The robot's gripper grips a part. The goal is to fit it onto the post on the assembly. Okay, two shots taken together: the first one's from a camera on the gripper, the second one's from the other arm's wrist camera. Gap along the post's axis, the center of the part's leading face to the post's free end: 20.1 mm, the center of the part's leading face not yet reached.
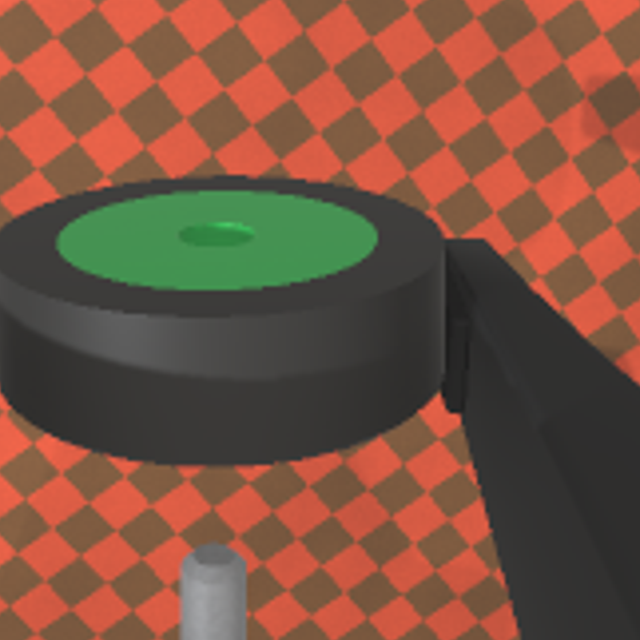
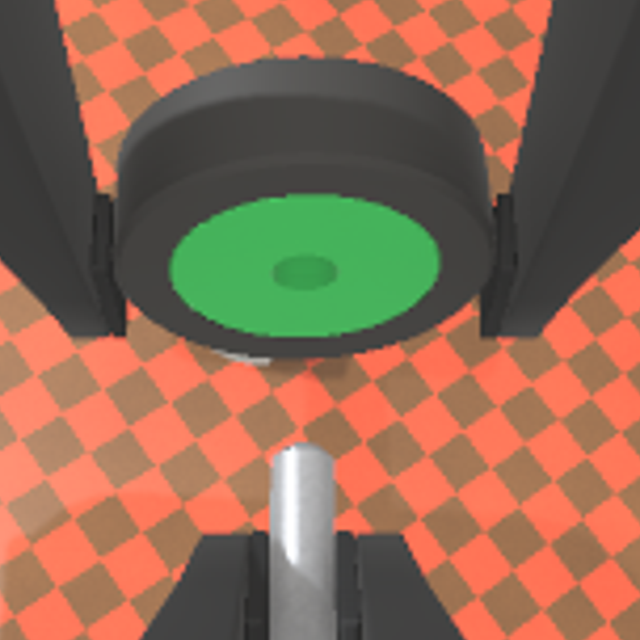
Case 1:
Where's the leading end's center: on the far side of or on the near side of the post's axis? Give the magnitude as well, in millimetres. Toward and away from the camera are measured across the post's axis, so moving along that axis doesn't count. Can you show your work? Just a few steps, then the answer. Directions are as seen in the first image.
The first image: leading end at [219, 365], post at [214, 554]
The second image: leading end at [305, 273], post at [302, 450]
Let g be the gap along the axis, d the offset away from the first image's camera, and s the offset to the right in the first image
s ≈ 0.3 mm
In the first image it looks 16.5 mm out along the axis: 0.85 g + 0.53 d = 16.5
In the second image it looks 19.0 mm out along the axis: 0.92 g - 0.39 d = 19.0
Solving: g = 20.2 mm, d = -1.2 mm
Answer: near side, 1.2 mm

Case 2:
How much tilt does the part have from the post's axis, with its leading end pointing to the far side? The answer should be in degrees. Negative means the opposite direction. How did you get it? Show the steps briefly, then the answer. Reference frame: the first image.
Leading end at [219, 365]
10 mm back along its center line: [217, 262]
If it were straight, that would be at [220, 263]
The difference has a component of 0.7 px to the far side
At about 3.78 px/mm, that's 0.7 / 3.78 = 0.2 mm
Its rear end leans asin(0.2 / 10) = 1° that way, so its leading end points to the near side
Answer: -1
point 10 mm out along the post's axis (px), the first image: [215, 459]
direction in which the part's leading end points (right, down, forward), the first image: [0.02, 0.99, 0.17]
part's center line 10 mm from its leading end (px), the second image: [302, 196]
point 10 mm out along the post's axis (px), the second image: [302, 362]
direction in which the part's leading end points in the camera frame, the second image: [0.03, 0.86, -0.51]
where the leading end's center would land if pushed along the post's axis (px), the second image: [305, 446]
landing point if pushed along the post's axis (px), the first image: [217, 561]

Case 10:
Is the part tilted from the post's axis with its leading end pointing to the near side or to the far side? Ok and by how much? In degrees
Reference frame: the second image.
near side, 1°
